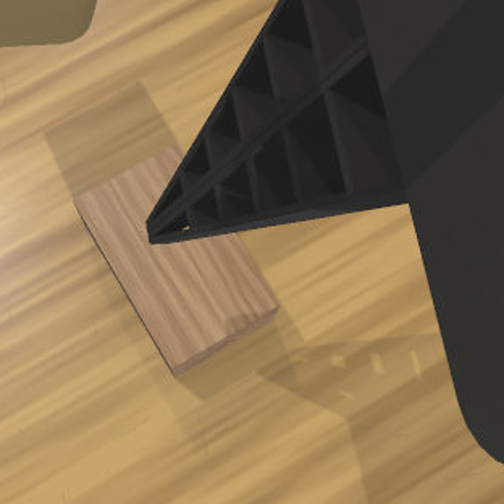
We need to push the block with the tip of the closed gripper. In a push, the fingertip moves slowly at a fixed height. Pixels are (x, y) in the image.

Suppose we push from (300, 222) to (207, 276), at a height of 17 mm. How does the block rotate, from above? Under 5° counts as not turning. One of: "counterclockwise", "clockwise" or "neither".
clockwise
